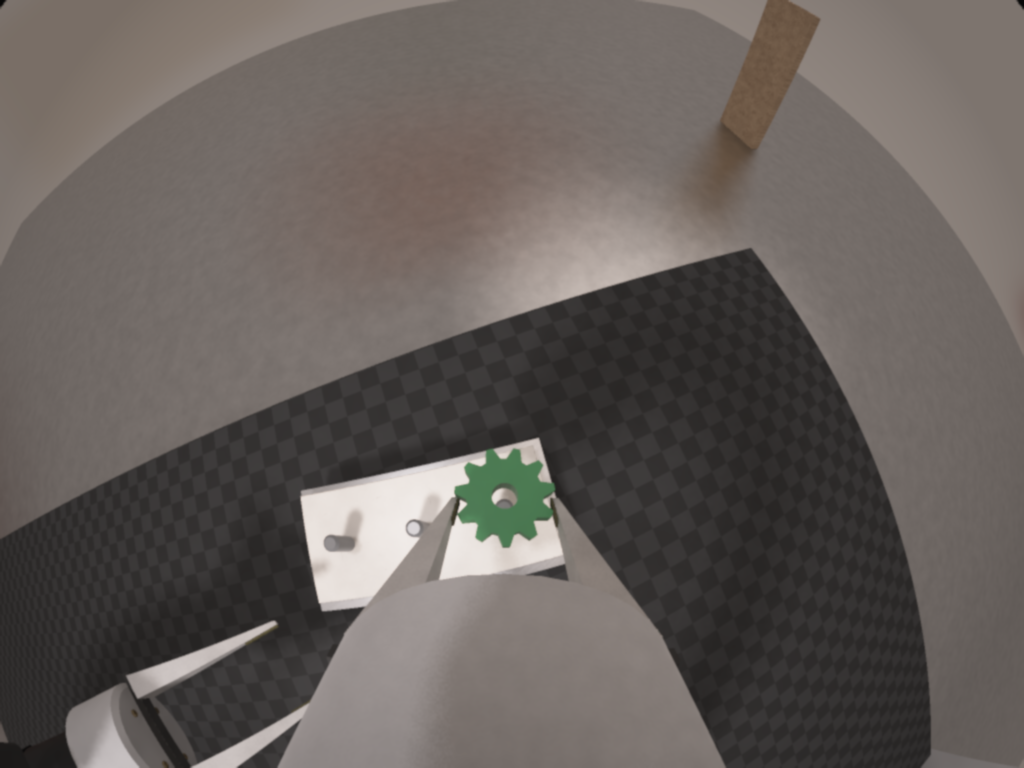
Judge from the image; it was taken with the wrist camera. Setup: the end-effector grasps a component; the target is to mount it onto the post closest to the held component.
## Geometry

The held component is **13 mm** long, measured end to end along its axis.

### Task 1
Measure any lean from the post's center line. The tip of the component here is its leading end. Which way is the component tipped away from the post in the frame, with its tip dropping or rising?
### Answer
dropping
